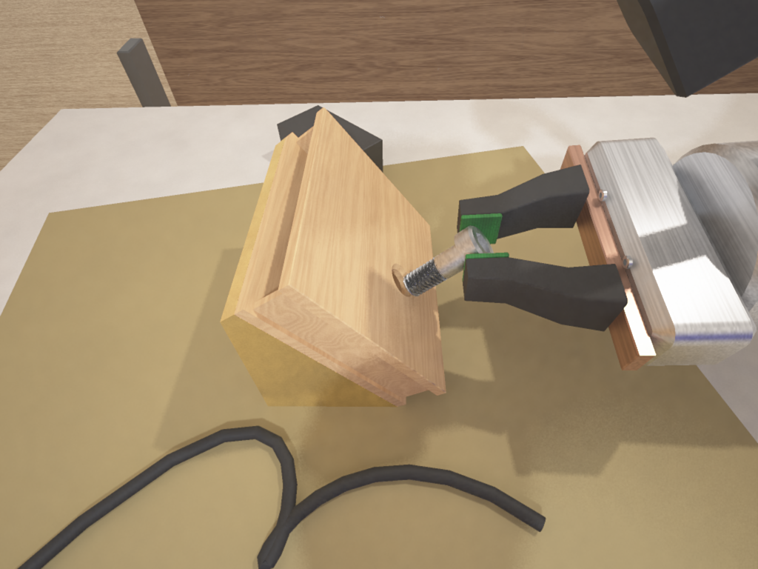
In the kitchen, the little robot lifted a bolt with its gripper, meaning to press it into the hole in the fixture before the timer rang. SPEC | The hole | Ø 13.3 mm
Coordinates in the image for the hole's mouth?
(402, 280)
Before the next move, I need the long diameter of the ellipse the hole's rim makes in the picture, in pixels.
28 px
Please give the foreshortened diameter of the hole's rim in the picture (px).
12 px
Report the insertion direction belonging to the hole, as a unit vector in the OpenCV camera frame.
[-0.79, 0.38, 0.48]
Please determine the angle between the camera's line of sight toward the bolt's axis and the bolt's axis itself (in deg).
62 degrees
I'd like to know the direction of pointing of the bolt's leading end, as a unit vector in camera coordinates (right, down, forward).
[-0.72, 0.46, 0.52]
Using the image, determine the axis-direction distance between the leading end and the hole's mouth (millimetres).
2.5 mm
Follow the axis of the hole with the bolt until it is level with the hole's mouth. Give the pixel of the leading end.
(406, 288)
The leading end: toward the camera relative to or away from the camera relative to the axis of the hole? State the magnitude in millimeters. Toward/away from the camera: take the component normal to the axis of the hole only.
away, 0.4 mm
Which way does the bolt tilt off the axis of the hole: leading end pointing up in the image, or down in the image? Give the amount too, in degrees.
down, 6 degrees
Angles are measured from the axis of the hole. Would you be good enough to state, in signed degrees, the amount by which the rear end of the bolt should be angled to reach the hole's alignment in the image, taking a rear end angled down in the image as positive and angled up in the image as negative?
+6°
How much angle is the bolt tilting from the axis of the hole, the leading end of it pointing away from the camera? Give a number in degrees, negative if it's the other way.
3
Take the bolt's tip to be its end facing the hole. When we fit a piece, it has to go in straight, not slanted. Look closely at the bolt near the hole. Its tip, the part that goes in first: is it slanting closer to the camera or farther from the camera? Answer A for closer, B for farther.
B
